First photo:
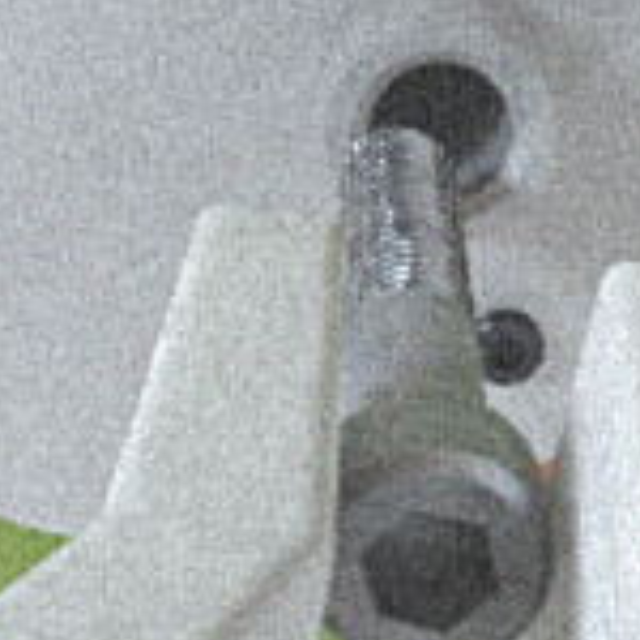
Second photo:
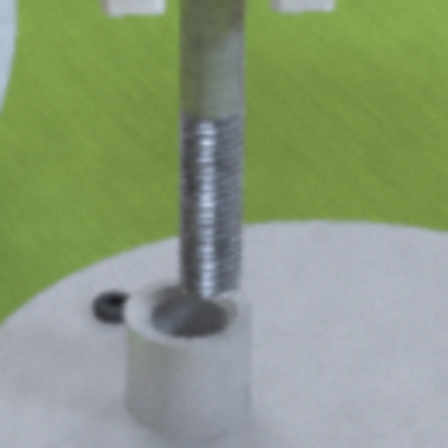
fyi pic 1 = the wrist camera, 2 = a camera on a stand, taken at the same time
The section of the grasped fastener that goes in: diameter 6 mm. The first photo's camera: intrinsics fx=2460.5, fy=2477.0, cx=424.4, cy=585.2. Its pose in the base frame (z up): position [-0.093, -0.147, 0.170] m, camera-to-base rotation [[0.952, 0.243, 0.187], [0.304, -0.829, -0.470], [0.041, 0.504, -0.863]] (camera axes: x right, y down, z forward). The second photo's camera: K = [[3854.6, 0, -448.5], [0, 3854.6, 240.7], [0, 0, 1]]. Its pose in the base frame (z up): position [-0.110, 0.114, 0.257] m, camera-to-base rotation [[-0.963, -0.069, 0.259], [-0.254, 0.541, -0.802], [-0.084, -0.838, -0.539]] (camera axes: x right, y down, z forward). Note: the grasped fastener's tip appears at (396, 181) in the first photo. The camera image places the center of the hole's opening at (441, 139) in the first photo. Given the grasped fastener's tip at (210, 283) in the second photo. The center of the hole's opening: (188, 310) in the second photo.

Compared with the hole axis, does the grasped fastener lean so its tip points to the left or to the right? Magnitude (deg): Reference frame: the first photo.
0°
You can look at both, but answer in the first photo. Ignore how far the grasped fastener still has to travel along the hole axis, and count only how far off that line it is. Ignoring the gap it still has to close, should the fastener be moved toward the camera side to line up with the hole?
Yes
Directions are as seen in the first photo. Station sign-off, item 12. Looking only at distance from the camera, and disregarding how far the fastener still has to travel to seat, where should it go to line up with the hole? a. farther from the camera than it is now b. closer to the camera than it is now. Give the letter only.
b
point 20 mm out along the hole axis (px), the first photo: (462, 301)
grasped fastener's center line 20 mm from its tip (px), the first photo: (411, 351)
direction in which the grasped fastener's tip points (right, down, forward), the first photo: [-0.04, -0.50, 0.86]
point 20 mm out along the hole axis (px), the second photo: (189, 128)
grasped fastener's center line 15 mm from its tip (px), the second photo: (211, 147)
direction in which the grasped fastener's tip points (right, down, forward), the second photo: [0.08, 0.84, 0.54]
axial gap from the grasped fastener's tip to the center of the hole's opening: 1.8 mm
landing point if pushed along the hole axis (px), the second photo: (209, 299)
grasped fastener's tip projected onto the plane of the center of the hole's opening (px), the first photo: (395, 168)
